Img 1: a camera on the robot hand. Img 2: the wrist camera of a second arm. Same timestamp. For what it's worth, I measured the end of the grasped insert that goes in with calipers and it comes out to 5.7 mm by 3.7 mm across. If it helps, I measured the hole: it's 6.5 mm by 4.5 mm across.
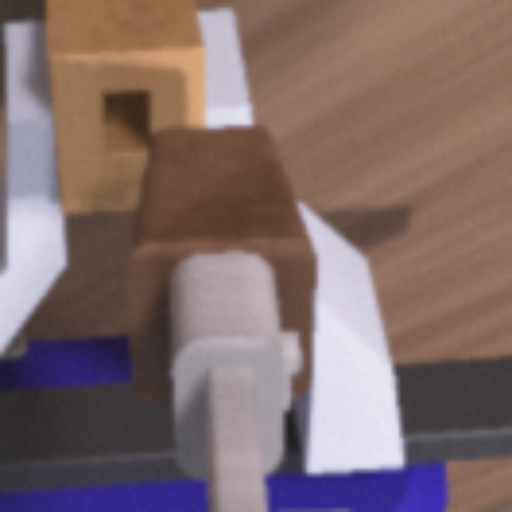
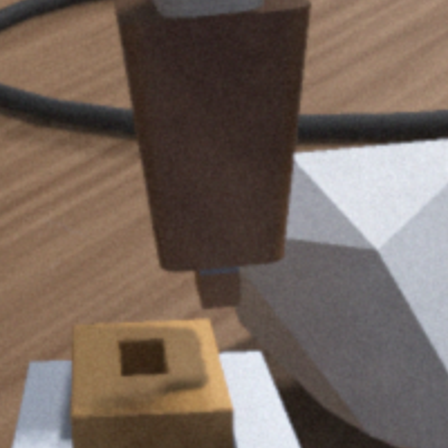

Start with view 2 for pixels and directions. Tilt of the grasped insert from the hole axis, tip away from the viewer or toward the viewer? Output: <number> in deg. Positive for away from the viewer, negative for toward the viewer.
0.4
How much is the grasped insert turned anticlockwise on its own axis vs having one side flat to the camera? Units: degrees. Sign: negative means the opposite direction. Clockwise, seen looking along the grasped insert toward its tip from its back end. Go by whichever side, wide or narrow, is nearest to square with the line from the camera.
6.9
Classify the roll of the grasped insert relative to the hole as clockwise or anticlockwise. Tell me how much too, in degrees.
0.0°
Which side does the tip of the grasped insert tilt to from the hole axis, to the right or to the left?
right
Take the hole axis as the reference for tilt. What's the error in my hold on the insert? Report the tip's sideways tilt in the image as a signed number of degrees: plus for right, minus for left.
3.4°
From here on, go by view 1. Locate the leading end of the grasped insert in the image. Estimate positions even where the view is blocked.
[209, 154]
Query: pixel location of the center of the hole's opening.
[126, 123]
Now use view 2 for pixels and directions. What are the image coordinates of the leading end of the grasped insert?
[217, 294]
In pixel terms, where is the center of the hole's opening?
[142, 356]
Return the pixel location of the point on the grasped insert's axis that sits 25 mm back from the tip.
[205, 32]
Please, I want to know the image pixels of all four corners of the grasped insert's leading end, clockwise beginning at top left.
[194, 283], [231, 279], [241, 306], [202, 310]
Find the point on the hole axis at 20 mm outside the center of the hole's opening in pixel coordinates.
[138, 168]
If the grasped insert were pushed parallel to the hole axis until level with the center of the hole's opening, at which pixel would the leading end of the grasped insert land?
[215, 354]
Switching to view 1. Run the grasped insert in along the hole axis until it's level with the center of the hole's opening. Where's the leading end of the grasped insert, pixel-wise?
[202, 120]
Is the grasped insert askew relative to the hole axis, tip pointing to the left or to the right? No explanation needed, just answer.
right
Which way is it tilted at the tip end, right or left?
right
